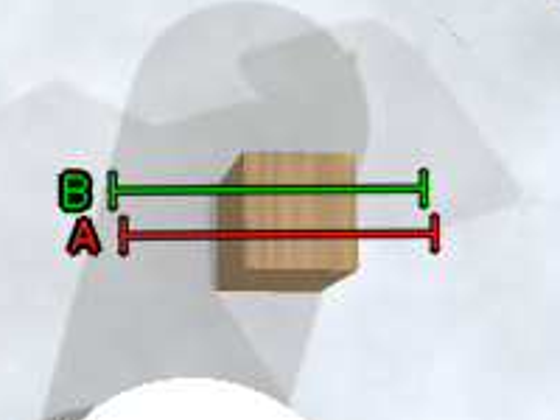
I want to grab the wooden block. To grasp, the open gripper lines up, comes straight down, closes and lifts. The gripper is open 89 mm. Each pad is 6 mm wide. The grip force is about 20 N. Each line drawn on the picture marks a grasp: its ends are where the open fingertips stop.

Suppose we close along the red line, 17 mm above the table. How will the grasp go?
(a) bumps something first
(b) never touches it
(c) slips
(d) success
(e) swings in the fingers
d
